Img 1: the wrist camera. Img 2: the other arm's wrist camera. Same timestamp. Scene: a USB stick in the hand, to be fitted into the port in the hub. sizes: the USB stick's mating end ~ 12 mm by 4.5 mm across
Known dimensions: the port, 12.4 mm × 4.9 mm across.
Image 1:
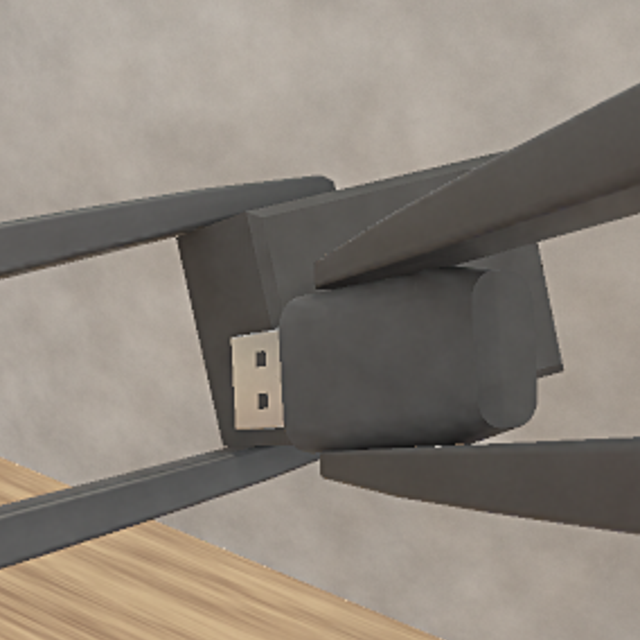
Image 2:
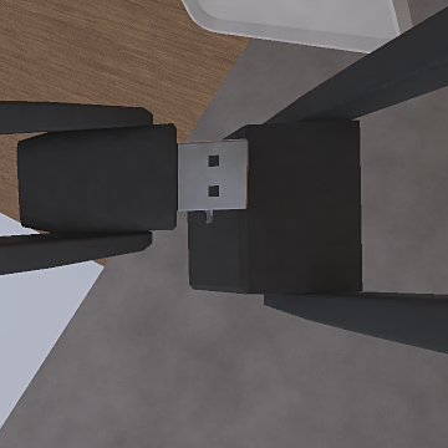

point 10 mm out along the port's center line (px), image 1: (474, 325)
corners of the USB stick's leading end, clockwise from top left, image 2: (245, 138), (248, 139), (247, 209), (244, 206)
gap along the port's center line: 0.6 mm
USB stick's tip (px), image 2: (246, 173)
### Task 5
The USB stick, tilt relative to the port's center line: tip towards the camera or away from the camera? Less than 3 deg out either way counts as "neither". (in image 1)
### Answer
towards
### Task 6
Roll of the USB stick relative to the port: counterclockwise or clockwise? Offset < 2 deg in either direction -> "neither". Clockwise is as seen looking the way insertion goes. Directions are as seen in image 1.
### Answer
clockwise
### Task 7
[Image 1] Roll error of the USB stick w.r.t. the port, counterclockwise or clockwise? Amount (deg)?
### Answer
clockwise, 11 deg
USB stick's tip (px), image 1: (246, 383)
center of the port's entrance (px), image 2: (208, 192)
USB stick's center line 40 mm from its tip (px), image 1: (503, 349)
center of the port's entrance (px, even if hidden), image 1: (425, 333)
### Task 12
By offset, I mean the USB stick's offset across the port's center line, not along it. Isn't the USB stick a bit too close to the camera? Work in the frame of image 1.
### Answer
Yes
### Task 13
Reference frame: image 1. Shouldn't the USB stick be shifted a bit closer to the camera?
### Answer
No
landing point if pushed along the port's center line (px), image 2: (250, 173)
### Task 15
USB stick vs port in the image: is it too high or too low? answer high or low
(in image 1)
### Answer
low
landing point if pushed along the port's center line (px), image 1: (244, 383)
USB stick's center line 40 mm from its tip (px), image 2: (23, 183)
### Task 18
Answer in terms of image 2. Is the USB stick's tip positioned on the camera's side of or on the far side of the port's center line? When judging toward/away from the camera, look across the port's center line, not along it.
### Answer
camera's side
